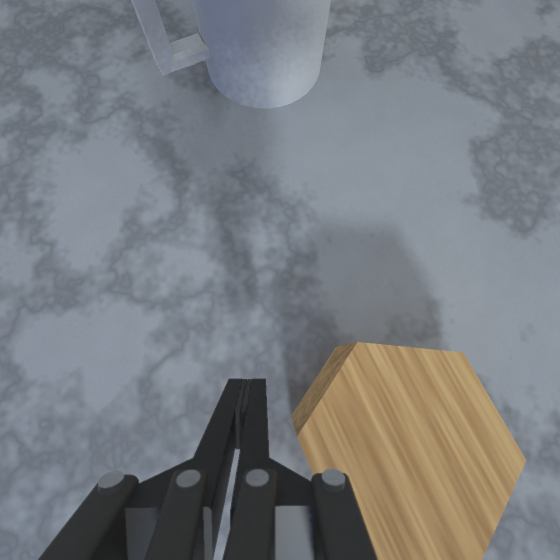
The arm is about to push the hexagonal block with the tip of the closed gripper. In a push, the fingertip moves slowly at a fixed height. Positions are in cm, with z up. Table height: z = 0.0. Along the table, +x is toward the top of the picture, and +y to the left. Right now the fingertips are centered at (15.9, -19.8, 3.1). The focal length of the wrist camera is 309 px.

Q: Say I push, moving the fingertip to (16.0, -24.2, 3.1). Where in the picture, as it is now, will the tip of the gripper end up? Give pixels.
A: (363, 392)

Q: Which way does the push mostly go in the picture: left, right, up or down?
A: right

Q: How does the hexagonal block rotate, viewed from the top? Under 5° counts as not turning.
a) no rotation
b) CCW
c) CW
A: c
